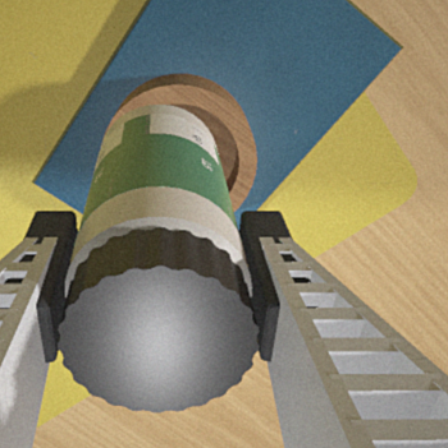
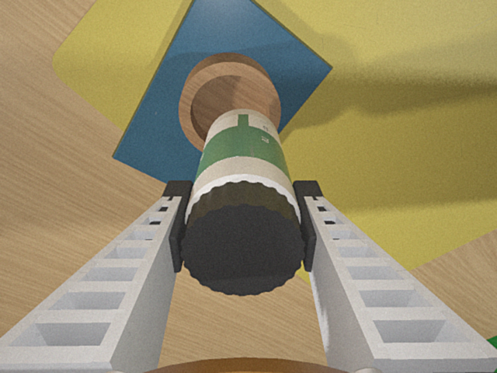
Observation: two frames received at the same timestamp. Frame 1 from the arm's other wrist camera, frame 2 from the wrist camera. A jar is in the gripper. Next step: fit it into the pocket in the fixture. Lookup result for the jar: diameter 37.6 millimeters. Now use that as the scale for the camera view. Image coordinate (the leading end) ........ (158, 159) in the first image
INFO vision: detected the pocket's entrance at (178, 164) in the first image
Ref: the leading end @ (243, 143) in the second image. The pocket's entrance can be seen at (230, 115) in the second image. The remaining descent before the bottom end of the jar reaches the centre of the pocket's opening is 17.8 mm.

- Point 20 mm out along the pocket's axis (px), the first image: (176, 185)
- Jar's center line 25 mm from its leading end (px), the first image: (158, 195)
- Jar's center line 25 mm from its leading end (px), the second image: (243, 164)
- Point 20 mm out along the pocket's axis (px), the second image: (231, 131)
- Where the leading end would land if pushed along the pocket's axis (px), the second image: (241, 128)
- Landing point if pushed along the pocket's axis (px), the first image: (161, 143)
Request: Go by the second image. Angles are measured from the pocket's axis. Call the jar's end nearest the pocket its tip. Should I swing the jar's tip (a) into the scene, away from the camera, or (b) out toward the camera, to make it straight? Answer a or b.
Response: b
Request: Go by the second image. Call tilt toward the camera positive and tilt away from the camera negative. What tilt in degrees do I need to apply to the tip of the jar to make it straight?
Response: +4.9°
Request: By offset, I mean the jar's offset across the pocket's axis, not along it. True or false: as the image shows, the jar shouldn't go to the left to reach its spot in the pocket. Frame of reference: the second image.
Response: False
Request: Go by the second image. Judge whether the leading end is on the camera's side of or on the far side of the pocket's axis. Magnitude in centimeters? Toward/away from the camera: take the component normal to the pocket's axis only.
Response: 0.84 cm to the far side
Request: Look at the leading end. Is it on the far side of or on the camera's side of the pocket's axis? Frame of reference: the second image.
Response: Far side
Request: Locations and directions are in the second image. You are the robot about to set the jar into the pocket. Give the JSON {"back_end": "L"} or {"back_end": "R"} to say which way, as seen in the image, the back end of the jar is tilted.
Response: {"back_end": "L"}
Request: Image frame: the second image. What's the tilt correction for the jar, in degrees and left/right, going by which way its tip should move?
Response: 3.1° left
